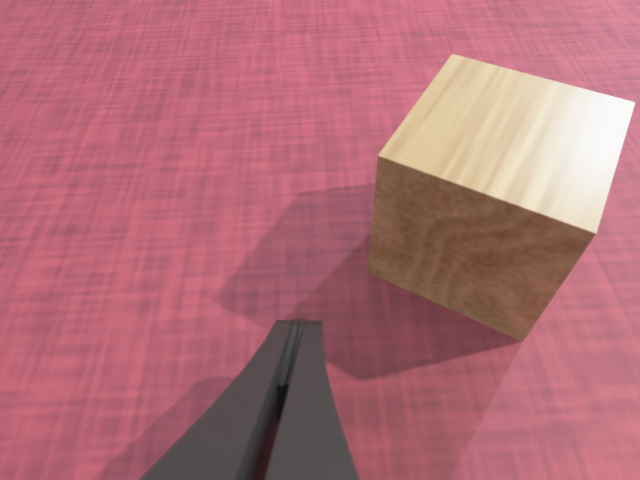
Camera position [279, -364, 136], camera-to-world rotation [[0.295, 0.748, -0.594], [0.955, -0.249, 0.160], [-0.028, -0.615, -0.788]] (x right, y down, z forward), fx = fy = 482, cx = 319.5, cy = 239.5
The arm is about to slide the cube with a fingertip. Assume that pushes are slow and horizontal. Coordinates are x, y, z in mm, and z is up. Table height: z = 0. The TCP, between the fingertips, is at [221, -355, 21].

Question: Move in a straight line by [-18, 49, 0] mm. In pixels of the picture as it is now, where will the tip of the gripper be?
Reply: [441, 236]

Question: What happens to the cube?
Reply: It slides along with almost no turn.
